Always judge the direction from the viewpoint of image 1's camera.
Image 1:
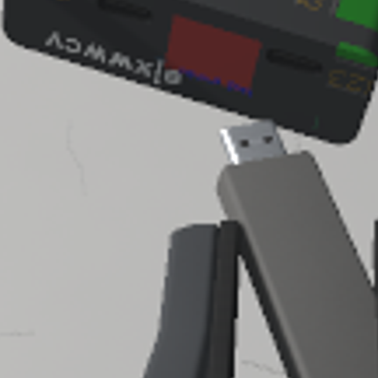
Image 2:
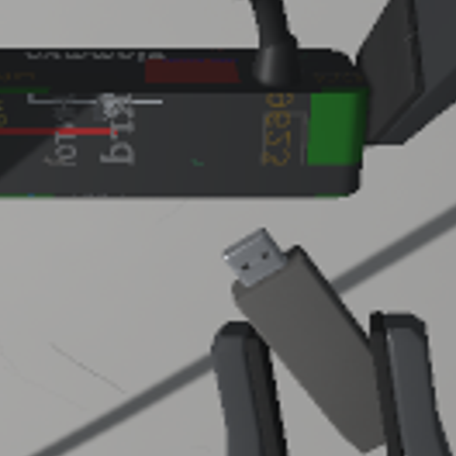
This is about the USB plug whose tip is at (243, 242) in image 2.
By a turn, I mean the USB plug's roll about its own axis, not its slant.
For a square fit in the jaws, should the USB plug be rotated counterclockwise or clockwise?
Counterclockwise
